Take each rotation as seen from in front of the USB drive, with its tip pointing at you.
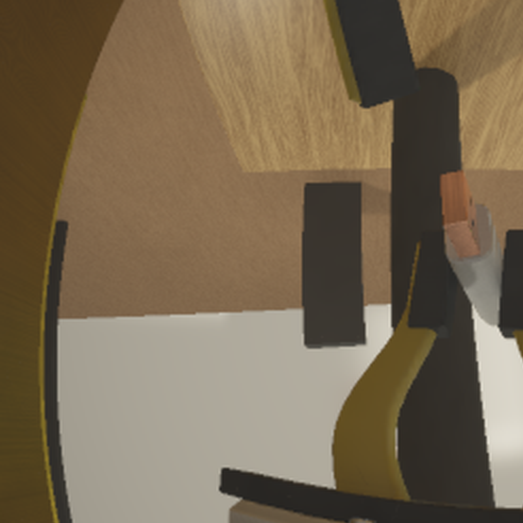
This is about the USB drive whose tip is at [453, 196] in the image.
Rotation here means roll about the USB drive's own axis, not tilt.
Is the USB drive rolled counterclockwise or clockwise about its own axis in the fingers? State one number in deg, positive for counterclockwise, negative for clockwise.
+12
